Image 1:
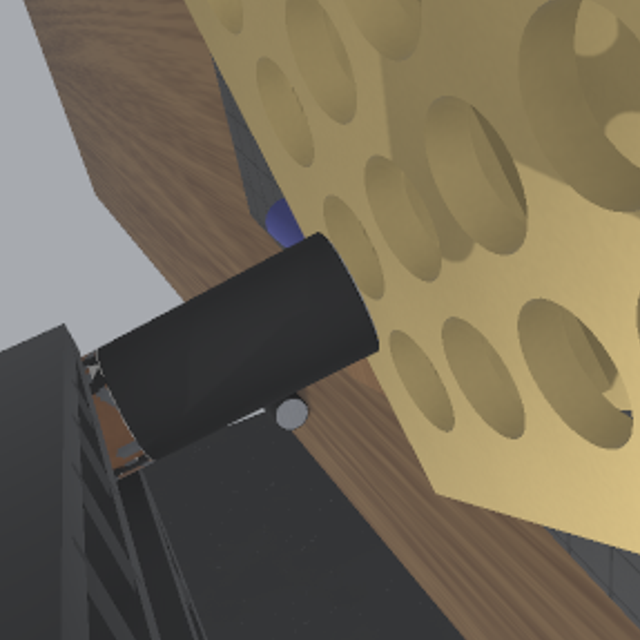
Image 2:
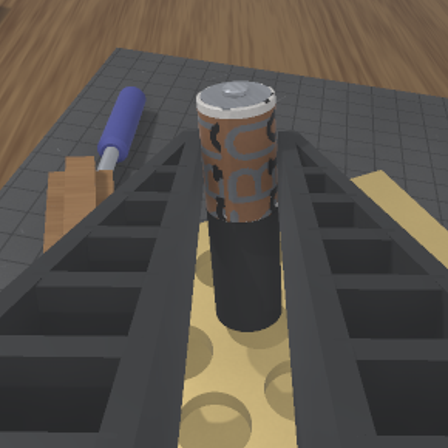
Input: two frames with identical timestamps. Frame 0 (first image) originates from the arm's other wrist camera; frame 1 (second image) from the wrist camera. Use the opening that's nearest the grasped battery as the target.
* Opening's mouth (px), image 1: (401, 219)
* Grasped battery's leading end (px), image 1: (350, 290)
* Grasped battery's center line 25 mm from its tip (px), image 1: (143, 396)
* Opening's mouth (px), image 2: (258, 322)
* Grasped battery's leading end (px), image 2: (249, 310)
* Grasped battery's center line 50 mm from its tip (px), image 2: (235, 93)
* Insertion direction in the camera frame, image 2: [-0.01, 0.81, 0.59]
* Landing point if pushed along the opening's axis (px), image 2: (248, 338)
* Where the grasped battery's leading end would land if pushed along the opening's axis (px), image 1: (429, 249)
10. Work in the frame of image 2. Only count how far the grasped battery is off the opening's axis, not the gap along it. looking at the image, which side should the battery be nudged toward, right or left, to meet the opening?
right
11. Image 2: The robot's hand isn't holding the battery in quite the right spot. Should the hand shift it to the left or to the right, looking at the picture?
It should shift it to the right.
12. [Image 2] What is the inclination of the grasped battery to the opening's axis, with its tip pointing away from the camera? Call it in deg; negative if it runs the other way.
-8.6
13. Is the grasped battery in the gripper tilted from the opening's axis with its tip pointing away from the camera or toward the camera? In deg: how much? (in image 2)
Toward, 8.6°
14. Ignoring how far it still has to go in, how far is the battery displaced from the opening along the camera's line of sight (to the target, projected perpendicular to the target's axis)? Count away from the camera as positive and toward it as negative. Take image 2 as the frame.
-5 mm
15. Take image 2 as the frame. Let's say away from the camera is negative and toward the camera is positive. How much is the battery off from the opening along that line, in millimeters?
+5 mm
